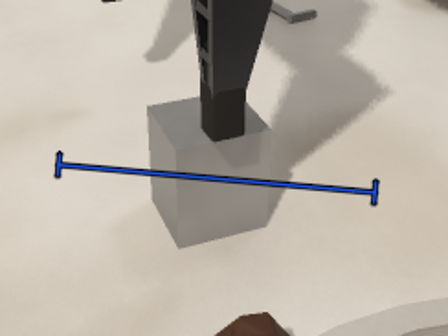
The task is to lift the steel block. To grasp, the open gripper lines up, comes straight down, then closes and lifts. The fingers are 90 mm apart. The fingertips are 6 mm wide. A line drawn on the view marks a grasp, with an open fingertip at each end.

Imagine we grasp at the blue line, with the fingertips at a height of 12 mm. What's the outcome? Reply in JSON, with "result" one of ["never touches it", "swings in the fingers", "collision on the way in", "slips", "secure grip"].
{"result": "secure grip"}
